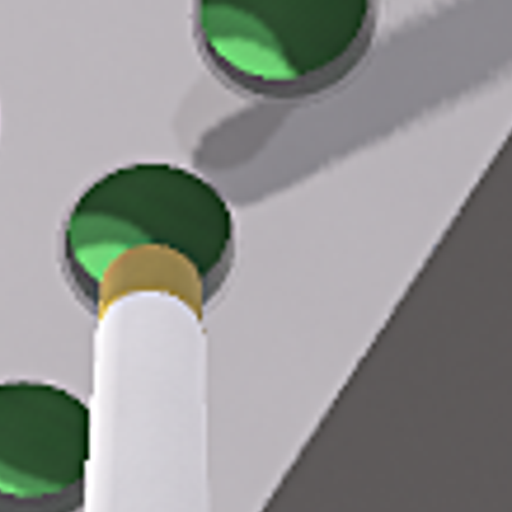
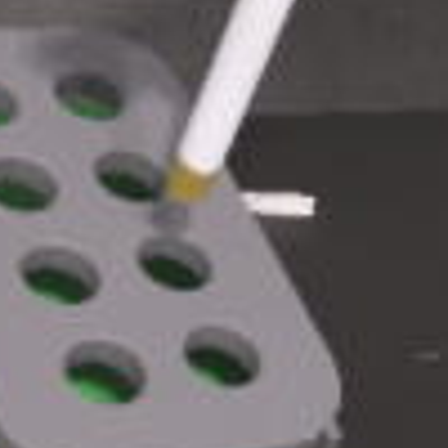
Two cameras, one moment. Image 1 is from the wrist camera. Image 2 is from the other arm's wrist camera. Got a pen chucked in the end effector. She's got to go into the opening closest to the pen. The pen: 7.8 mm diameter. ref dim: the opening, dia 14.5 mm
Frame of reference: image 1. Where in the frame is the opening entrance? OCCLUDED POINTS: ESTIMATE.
(150, 247)

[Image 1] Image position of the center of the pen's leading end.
(151, 285)

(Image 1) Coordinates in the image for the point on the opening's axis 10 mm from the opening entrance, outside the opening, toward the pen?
(152, 292)

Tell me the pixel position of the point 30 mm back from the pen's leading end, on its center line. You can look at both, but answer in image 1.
(147, 486)

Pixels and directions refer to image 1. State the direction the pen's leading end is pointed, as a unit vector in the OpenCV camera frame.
[0.04, -0.47, 0.88]

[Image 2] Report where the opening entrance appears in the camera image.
(175, 260)

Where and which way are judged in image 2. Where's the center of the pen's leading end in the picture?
(185, 191)

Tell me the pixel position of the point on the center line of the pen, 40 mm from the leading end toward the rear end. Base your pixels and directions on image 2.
(259, 15)

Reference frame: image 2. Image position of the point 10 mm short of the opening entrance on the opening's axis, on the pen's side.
(189, 221)

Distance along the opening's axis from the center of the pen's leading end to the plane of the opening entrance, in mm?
15 mm

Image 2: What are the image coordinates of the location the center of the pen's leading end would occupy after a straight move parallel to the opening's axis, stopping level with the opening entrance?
(163, 251)

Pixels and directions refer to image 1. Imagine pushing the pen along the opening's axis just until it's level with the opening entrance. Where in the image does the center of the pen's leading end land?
(148, 215)

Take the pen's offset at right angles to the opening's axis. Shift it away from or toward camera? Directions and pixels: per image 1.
Away

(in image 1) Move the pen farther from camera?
Yes

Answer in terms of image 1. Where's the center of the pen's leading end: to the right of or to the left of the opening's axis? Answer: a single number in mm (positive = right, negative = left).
0

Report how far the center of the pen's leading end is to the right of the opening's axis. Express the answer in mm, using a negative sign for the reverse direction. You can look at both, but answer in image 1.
0

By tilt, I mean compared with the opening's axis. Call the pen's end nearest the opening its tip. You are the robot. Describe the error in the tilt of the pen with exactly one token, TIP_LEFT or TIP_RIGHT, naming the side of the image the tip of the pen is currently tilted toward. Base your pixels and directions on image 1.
TIP_RIGHT

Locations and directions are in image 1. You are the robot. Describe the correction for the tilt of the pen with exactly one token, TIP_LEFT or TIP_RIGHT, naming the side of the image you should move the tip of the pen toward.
TIP_LEFT

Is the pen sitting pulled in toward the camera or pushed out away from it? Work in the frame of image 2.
Pushed out away from the camera, 1 mm.

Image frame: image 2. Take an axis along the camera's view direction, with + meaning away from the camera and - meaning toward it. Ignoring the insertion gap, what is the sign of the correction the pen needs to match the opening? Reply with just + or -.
-

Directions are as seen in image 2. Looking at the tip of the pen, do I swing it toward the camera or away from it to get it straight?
Toward

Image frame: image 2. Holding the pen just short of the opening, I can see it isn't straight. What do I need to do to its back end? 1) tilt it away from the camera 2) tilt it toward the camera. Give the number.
1
